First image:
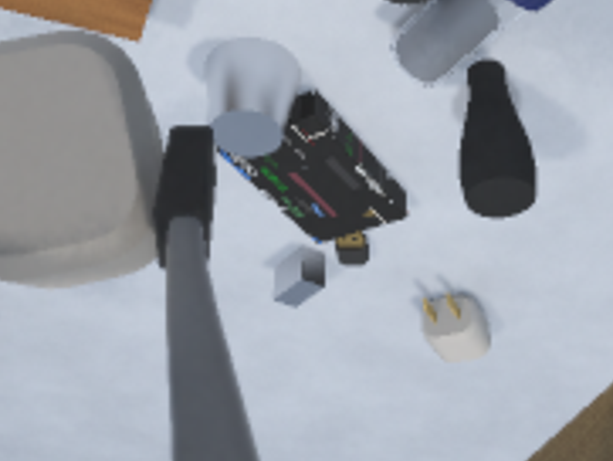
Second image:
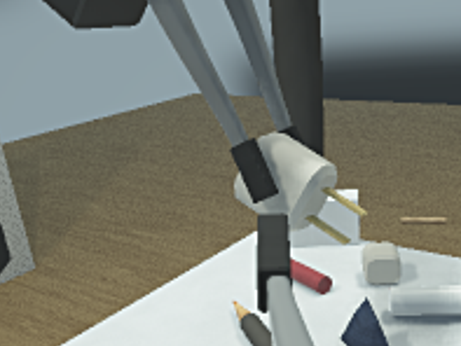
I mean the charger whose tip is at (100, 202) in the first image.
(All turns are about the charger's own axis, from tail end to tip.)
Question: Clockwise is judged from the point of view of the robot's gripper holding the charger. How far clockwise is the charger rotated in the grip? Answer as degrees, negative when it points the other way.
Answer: -10.5
